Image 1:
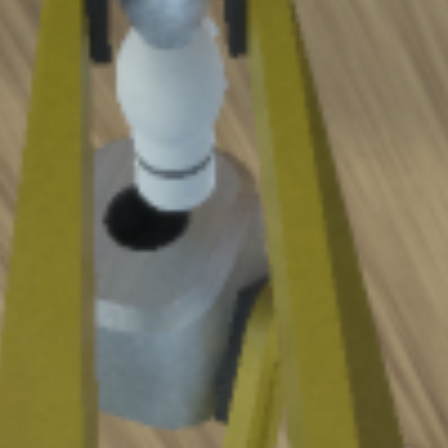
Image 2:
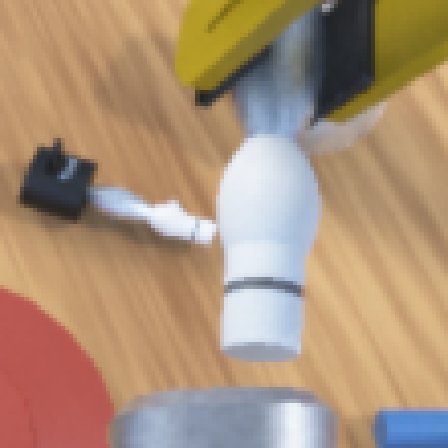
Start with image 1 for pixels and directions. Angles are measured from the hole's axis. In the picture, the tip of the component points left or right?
left

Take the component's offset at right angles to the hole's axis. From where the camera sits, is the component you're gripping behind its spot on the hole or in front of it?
In front

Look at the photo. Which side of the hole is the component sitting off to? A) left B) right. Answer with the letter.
B
